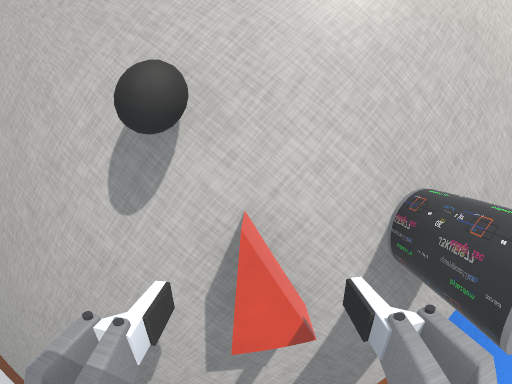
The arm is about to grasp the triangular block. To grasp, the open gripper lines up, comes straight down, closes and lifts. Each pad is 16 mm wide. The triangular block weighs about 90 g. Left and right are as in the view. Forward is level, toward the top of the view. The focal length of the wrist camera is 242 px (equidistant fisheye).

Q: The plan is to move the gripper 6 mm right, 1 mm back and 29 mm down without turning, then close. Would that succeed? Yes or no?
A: Yes

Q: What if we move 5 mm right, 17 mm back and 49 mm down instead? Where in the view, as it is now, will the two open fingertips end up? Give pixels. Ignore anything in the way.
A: (203, 279) and (324, 276)

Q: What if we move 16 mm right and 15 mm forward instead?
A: (201, 270) and (377, 261)

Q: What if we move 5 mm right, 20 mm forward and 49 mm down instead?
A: (199, 229) and (329, 226)

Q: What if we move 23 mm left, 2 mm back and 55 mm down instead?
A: (166, 254) and (285, 255)
